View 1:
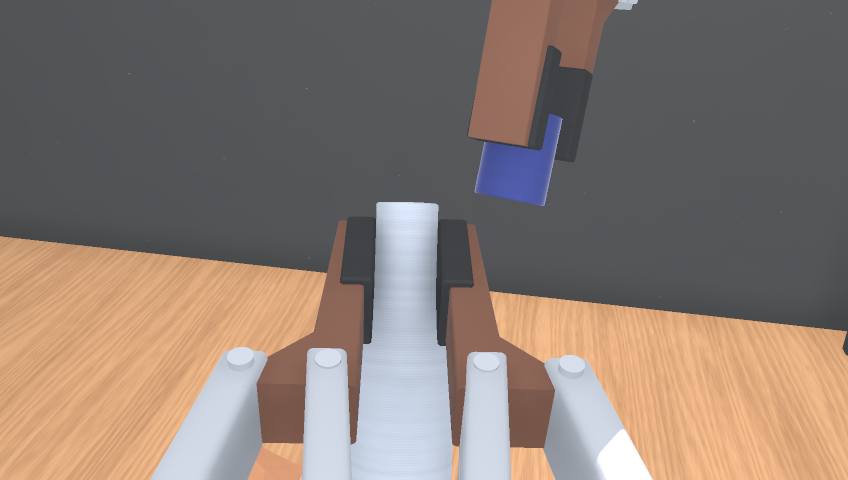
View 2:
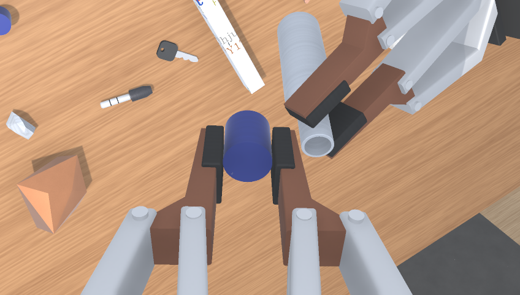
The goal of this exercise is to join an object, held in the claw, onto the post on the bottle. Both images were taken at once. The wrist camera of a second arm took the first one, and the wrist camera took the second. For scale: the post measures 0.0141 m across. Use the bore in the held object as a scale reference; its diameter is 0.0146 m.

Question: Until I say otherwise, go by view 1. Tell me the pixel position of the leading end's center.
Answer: (509, 199)
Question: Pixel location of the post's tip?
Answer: (407, 203)
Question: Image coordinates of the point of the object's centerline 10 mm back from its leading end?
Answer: (517, 160)
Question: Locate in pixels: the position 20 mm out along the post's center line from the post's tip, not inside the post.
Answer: (410, 115)
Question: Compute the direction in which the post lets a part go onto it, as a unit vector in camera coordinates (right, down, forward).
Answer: [-0.03, 1.00, -0.01]
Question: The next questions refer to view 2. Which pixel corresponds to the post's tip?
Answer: (317, 146)
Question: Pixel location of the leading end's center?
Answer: (247, 129)
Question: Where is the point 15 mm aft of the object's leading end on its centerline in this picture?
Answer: (247, 151)
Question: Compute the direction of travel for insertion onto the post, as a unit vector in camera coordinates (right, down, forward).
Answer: [-0.04, -0.71, 0.71]
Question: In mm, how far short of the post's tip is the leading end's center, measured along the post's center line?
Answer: 3 mm
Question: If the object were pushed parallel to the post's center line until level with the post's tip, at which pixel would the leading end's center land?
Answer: (247, 124)
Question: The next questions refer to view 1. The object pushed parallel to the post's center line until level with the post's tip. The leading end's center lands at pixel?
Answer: (508, 209)
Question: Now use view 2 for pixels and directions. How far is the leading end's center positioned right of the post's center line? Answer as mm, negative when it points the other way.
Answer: -28
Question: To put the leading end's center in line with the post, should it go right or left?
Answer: right
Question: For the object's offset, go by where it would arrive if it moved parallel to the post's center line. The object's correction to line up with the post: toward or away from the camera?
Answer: Away
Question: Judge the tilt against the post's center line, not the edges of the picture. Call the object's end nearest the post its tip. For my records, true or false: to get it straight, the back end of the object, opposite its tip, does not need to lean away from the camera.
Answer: False
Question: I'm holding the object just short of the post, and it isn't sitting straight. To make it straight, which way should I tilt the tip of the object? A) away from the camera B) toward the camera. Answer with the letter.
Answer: B
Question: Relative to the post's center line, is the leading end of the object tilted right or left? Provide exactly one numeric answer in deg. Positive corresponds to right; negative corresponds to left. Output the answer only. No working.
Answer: 0
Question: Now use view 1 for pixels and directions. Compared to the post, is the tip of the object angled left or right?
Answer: Left.
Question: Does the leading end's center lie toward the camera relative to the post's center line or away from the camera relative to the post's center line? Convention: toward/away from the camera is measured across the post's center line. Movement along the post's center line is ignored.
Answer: away
